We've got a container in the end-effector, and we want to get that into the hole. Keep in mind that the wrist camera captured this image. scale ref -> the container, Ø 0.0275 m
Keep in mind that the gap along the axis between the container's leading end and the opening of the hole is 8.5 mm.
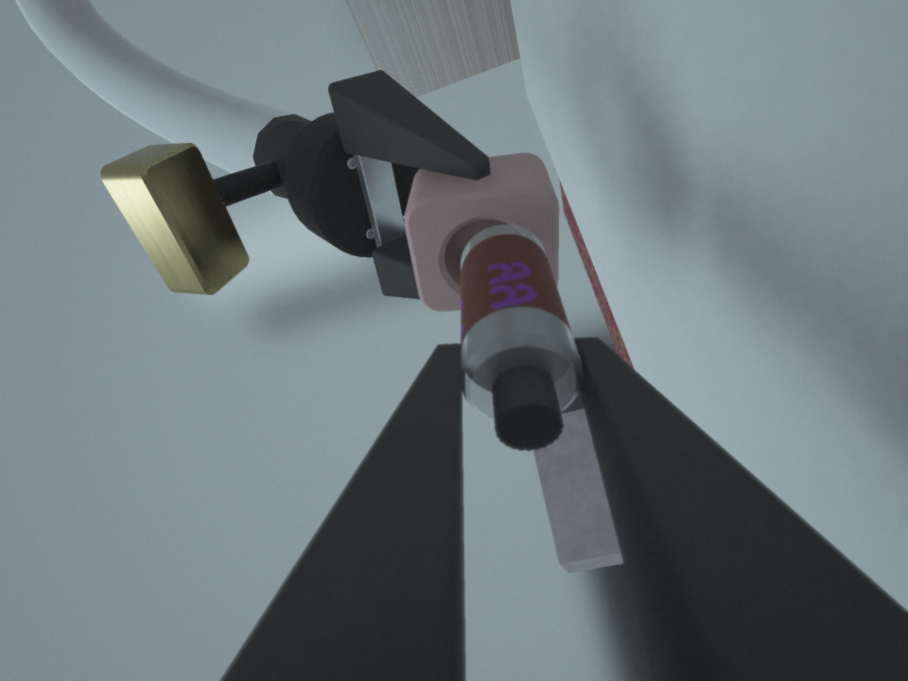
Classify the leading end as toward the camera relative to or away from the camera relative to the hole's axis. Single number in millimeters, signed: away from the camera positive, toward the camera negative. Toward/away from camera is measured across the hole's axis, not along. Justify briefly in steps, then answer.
Leading end at (502, 262), hole at (486, 261)
Gap along the axis ≈ 8.5 mm
Pushed straight in, it lands at (501, 249)
Its miss has a component of 10.1 px toward the camera
Scale that way ≈ 2.6 px/mm
Offset = 10.1 / 2.6 = 3.9 mm
Final answer: -3.9

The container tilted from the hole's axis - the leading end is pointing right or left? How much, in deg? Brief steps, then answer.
Leading end at (502, 262)
50 mm back along its center line: (518, 358)
If it were straight, that would be at (514, 364)
The difference has a component of 3.9 px right
At about 4.18 px/mm, that's 3.9 / 4.18 = 0.9 mm
Its rear end leans asin(0.9 / 50) = 1° that way, so its leading end points left
Final answer: 1° left

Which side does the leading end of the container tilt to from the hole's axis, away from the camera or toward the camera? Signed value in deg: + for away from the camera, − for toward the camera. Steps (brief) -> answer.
If it were straight, the container would be seen about 30° from end-on
It's seen about 28° from end-on
Its rear end leans 30 - 28 = 2° toward the camera, so its leading end points away from the camera
Final answer: +2
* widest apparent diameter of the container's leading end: 73 px
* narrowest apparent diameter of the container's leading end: 64 px
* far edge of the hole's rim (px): (489, 296)
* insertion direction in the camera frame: [0.02, -0.63, 0.78]
